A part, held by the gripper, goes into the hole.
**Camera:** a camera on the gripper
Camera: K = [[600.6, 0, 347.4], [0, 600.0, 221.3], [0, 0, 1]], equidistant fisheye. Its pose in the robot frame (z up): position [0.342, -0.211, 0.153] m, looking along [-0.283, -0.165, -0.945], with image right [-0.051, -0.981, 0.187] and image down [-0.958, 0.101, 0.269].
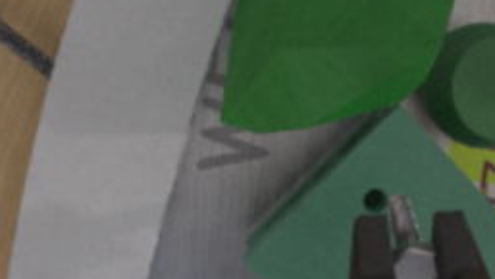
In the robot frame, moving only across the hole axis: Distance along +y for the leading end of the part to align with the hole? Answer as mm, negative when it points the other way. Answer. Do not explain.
3.7

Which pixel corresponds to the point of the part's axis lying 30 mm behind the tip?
[413, 263]

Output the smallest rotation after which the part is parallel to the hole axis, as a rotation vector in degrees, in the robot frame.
[6, 14, -1]

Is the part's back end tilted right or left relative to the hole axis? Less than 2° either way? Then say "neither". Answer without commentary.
Left

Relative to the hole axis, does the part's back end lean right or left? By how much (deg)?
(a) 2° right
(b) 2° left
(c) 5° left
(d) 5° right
c

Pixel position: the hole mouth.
[375, 200]

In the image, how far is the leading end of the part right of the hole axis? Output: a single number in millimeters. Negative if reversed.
3.6

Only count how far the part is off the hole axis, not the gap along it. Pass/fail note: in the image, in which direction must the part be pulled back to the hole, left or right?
Left

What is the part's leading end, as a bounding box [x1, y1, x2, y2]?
[386, 193, 409, 214]

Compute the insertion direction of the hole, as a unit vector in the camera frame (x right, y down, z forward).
[-0.12, -0.21, 0.97]

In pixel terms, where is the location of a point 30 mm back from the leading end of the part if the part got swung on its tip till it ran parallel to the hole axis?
[427, 229]

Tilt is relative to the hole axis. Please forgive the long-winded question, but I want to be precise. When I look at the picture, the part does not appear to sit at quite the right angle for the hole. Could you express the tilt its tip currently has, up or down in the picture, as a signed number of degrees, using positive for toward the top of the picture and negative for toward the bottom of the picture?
+14°

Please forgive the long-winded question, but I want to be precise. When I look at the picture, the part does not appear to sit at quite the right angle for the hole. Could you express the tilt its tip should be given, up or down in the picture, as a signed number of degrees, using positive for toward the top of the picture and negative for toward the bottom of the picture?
-14°

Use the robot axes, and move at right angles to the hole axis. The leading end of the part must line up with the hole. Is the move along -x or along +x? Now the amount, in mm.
-x, 1.2 mm

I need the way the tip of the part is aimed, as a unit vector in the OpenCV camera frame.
[-0.03, -0.44, 0.90]

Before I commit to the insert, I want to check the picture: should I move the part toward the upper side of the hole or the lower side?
Move it toward the lower side in the picture.

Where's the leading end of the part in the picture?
[398, 204]

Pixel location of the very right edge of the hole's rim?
[387, 200]

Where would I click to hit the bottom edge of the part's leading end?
[397, 214]

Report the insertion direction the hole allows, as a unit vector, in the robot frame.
[-0.07, -0.06, -1.00]

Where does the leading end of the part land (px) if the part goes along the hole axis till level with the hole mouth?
[388, 195]
